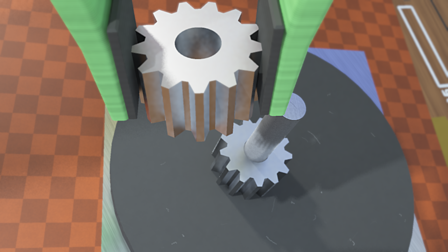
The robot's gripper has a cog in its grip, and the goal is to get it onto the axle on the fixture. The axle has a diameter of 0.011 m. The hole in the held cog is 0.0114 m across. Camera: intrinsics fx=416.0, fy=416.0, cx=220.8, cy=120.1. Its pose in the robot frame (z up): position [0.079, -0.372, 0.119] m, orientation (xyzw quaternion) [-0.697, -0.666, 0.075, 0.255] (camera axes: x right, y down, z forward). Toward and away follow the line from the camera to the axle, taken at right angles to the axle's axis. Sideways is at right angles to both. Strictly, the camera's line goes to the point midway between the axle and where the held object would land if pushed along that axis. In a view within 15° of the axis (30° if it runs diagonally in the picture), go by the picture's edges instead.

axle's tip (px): [291, 105]
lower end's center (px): [199, 93]
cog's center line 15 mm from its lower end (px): [198, 53]
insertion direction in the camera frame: [-0.24, 0.46, 0.86]
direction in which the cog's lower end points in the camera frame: [-0.02, 0.61, 0.79]
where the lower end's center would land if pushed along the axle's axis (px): [188, 123]
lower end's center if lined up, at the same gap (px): [314, 76]
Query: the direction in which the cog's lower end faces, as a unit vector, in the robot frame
[0.18, 0.19, -0.96]
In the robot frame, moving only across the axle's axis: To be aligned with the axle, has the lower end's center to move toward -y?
no
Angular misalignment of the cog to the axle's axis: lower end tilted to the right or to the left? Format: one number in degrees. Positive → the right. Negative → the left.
15
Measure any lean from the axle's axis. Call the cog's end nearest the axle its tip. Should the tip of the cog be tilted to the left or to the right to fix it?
The tip should be tilted to the left.
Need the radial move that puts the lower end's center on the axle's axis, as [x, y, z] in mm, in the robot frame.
[-7.6, 36.4, 0.0]
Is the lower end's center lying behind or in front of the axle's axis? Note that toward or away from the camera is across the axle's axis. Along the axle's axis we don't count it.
in front
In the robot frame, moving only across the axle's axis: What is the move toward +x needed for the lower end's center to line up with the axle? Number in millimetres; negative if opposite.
-8
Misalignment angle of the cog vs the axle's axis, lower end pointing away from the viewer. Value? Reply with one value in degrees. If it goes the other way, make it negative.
-3
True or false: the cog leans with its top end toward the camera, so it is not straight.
False
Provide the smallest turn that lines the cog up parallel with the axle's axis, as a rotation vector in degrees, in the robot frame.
[-11, 11, 0]
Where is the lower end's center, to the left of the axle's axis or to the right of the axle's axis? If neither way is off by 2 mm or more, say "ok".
left
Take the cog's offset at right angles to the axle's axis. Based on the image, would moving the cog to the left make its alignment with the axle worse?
Yes
